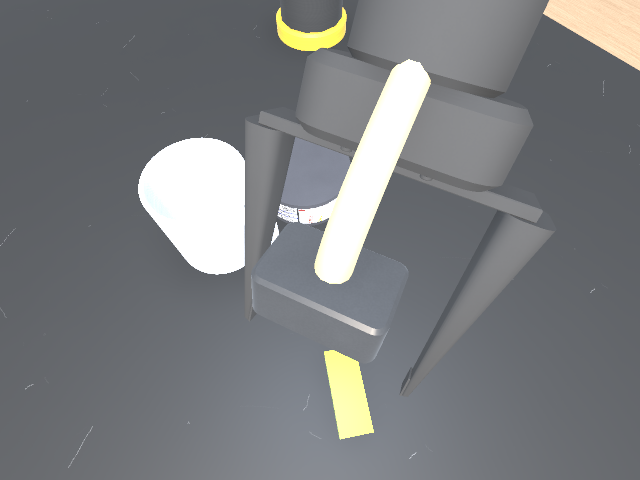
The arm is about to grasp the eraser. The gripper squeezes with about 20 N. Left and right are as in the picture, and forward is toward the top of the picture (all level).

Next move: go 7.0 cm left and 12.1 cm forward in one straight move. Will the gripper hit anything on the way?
Yes.
